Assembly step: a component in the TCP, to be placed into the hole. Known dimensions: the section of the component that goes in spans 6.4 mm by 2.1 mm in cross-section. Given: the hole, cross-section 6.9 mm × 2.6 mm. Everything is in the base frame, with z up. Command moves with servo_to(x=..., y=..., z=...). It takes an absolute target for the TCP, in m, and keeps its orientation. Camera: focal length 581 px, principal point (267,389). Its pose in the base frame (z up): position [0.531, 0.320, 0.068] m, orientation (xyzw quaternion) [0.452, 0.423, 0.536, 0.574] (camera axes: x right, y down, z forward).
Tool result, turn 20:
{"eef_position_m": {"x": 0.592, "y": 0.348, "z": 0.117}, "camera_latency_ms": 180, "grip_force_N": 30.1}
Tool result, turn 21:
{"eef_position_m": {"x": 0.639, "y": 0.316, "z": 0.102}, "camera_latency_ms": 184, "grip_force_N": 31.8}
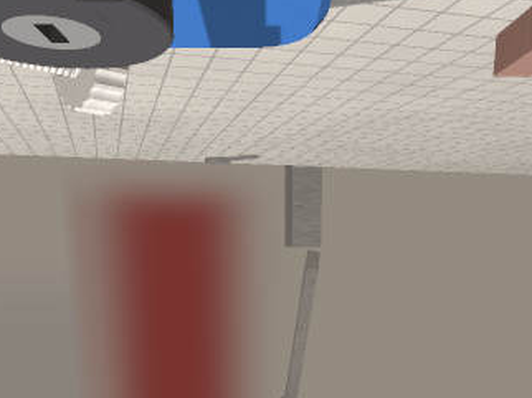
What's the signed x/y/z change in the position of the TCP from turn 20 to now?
{"x": 0.047, "y": -0.032, "z": -0.015}
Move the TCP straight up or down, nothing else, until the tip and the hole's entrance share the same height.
servo_to(x=0.639, y=0.316, z=0.074)
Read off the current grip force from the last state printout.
31.8 N
